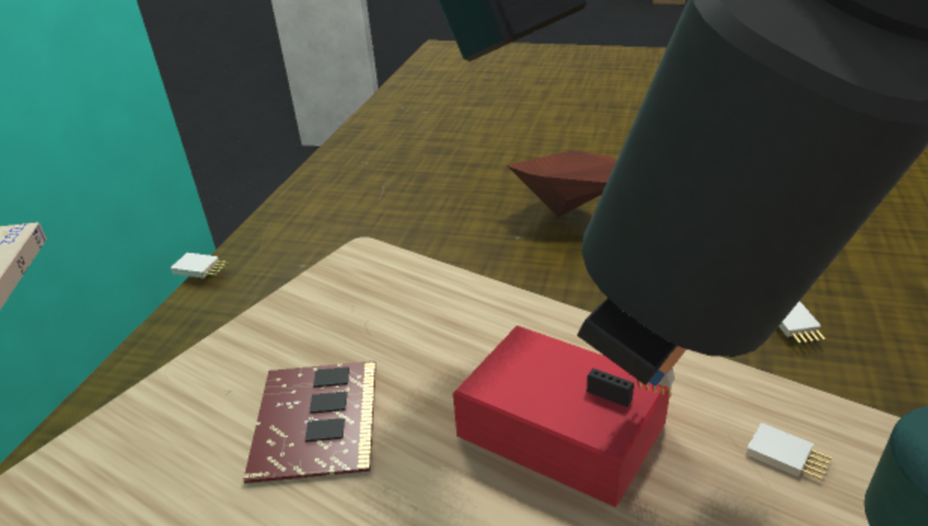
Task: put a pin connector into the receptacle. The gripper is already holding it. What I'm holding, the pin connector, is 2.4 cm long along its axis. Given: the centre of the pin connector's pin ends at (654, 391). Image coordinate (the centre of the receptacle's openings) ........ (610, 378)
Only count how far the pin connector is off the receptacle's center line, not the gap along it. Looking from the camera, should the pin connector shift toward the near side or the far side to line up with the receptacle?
Far side

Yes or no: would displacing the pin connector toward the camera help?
No

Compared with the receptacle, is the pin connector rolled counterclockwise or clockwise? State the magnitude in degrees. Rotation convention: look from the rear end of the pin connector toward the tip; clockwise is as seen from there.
clockwise, 4°

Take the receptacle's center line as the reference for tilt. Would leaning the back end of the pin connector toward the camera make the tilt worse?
Yes

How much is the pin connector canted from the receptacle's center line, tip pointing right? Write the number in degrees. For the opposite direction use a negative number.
13

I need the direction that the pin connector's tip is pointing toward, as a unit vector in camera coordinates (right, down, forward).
[0.29, 0.72, 0.63]

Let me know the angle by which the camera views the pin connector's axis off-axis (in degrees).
41°

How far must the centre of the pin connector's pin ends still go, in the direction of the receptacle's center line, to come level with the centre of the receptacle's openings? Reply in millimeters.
1 mm

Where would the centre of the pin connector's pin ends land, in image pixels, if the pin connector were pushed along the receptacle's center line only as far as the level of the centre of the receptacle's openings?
(654, 393)
